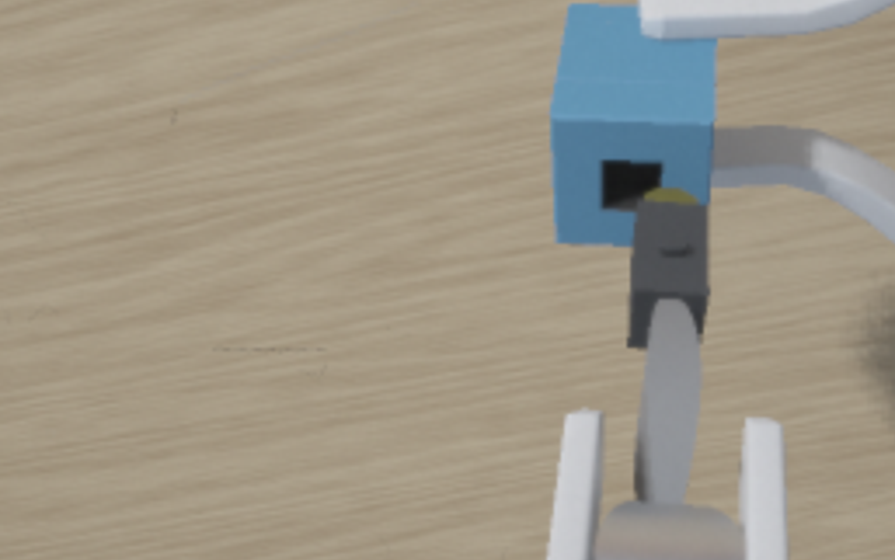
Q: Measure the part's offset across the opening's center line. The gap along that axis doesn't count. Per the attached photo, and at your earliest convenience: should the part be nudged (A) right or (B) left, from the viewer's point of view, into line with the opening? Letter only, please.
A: B
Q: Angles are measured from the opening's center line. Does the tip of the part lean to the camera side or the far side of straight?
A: It leans to the camera side, by 4°.
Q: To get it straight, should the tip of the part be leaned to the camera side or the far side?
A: Lean it 4° to the far side.
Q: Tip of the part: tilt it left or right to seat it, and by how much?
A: Right by 2°
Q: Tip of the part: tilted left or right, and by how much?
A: Left by 2°
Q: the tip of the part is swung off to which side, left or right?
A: left
